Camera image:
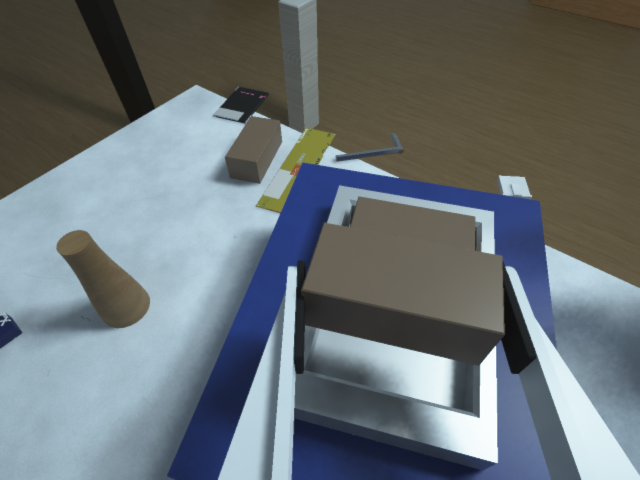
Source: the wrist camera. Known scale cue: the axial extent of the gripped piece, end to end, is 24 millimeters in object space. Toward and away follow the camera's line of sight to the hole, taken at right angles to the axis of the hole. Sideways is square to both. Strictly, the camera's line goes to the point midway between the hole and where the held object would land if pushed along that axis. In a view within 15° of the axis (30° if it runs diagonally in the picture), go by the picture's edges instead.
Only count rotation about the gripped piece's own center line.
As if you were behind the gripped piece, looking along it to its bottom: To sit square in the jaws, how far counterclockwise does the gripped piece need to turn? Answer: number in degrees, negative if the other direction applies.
15
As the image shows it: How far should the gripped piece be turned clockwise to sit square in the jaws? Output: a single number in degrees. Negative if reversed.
-15
